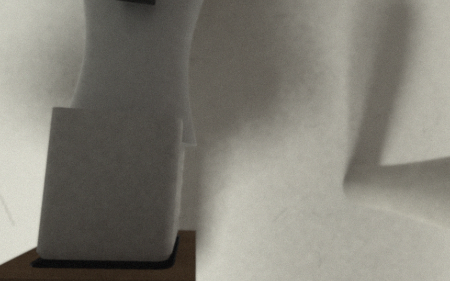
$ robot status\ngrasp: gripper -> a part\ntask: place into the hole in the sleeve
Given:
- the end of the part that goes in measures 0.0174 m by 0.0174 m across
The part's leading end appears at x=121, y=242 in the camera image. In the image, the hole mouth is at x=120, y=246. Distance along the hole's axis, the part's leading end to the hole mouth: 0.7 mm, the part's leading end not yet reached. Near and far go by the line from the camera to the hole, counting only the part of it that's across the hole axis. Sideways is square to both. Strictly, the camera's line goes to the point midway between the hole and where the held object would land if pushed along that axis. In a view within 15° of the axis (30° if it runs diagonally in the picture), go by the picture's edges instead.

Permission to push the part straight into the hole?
Yes. It's lined up and straight, so push it straight in.

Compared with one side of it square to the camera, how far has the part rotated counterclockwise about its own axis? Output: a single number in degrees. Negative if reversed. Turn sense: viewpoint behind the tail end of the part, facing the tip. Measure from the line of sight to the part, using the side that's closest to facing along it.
-14
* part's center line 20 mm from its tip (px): x=132, y=121
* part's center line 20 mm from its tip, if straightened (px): x=132, y=121
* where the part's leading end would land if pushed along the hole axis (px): x=121, y=246
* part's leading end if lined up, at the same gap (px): x=121, y=242
